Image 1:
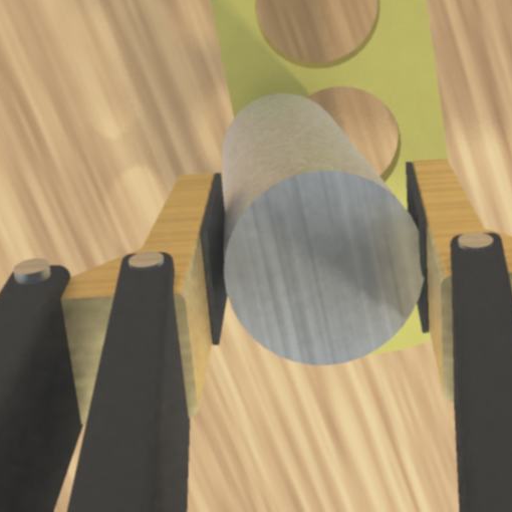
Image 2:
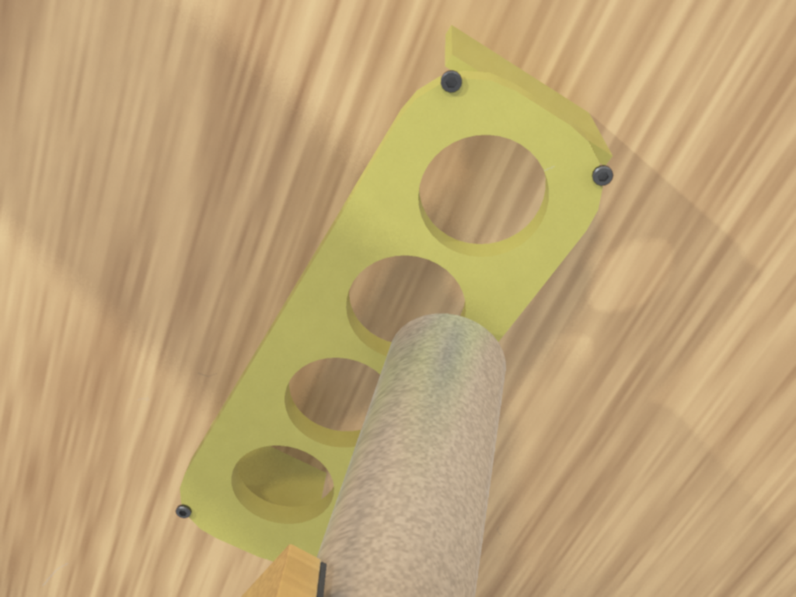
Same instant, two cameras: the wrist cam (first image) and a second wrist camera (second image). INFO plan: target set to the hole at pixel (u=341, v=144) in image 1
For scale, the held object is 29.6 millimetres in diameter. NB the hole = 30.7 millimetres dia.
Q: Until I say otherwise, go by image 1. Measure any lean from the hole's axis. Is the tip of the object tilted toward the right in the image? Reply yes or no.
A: no
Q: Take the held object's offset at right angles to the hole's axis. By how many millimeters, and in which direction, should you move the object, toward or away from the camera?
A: 2 mm away from the camera
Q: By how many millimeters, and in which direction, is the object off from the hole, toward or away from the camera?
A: 2 mm toward the camera
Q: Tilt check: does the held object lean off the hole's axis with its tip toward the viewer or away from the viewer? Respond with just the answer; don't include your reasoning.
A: away
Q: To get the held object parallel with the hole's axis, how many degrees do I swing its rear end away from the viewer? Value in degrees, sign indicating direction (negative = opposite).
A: 8
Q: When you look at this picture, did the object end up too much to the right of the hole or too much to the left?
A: left
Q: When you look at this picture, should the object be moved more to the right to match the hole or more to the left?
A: right
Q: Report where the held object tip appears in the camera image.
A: (283, 153)
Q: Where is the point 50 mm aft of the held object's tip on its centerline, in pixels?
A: (298, 195)
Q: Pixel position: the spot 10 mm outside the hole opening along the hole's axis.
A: (343, 156)
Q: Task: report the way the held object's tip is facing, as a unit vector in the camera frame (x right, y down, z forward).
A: [-0.11, -0.15, 0.98]
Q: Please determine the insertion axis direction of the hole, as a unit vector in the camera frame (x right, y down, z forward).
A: [-0.04, -0.29, 0.96]
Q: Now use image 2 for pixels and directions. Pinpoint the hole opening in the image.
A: (405, 309)
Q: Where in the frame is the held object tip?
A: (446, 362)
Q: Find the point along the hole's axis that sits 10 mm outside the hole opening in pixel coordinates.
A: (403, 329)
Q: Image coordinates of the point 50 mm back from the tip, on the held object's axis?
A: (411, 511)
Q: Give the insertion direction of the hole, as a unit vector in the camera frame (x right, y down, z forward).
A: [0.05, -0.50, 0.87]
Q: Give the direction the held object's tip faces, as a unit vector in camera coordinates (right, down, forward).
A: [0.19, -0.54, 0.82]
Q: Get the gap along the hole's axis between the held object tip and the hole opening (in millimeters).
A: 9 mm
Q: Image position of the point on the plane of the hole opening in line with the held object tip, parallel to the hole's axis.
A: (446, 343)
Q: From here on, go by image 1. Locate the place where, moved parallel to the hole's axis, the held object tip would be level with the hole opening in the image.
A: (283, 142)
